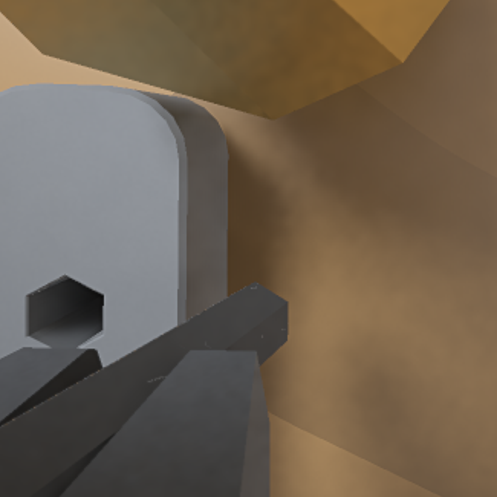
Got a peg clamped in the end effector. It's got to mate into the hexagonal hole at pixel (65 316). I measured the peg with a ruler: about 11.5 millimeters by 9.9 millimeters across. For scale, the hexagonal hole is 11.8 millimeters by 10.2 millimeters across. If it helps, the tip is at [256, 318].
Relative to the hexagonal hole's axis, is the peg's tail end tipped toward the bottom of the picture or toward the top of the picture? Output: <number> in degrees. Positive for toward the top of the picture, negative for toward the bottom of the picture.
0.8

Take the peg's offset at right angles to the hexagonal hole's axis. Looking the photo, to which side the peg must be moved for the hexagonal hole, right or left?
Left
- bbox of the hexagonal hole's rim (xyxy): [27, 278, 102, 353]
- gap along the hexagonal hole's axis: 0.3 cm
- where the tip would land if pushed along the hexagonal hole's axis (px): [261, 312]
